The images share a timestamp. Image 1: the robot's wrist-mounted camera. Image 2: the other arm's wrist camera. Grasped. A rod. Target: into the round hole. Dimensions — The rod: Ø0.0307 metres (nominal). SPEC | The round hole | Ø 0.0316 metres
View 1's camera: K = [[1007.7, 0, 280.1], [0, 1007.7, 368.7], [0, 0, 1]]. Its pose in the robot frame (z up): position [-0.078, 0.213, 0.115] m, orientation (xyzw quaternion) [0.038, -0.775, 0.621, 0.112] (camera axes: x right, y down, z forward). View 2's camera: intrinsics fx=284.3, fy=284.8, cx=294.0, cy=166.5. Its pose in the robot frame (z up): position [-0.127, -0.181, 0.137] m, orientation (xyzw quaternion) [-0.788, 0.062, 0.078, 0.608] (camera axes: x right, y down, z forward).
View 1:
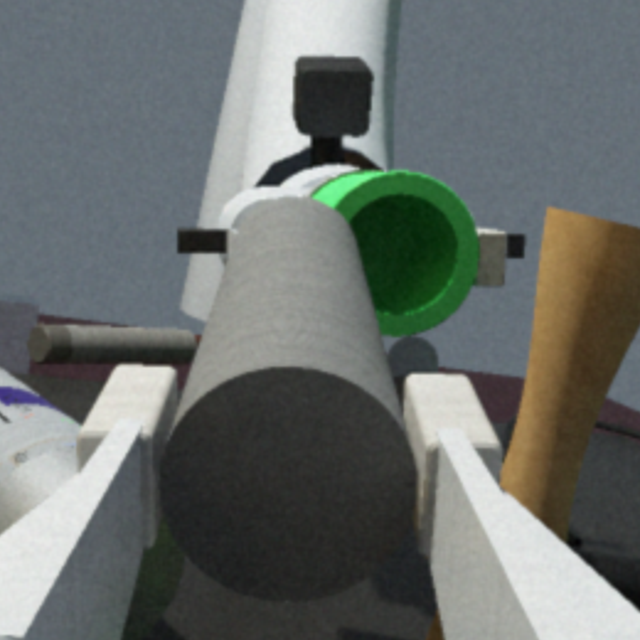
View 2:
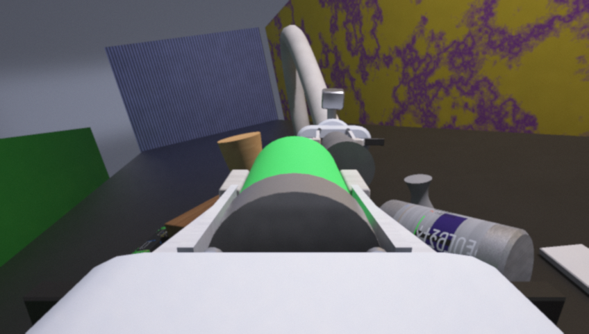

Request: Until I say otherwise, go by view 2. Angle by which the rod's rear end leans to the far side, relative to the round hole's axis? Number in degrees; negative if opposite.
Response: 9
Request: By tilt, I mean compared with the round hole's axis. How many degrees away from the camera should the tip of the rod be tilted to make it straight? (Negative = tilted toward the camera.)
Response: 9°
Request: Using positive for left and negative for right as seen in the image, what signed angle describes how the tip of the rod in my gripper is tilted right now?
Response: 3°
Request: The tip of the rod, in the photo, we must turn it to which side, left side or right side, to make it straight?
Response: right
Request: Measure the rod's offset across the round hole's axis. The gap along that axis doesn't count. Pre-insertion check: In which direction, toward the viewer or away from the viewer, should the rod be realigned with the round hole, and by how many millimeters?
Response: Toward the viewer, 8.4 mm
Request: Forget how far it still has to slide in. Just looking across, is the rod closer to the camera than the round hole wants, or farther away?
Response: farther away
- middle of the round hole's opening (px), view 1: x=399, y=255
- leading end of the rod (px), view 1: x=294, y=258
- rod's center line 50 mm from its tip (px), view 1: x=293, y=312
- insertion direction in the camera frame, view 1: [-0.08, -0.17, 0.98]
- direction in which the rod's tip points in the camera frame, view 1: [0.02, -0.31, 0.95]
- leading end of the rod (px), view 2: x=346, y=169
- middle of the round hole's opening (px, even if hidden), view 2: x=294, y=178
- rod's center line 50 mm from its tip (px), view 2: x=340, y=157
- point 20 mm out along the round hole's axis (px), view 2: x=294, y=166
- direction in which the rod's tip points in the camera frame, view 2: [-0.10, 0.16, -0.98]
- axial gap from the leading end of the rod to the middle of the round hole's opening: 16.1 mm
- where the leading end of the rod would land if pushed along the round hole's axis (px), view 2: x=352, y=179
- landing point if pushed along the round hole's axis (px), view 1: x=288, y=254
